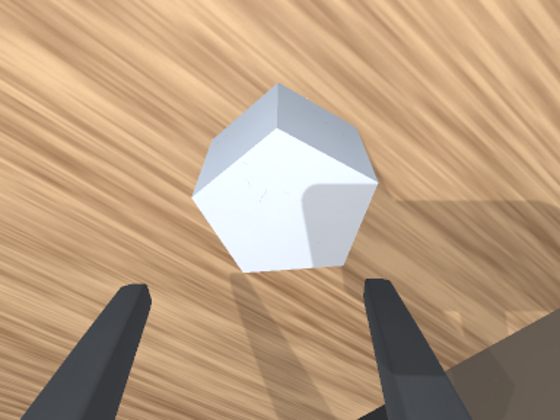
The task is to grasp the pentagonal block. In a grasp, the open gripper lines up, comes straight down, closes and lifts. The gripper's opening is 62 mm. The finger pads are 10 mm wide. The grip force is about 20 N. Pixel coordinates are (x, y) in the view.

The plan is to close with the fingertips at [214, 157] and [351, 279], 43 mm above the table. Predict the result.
The fingers miss it, and close on air.
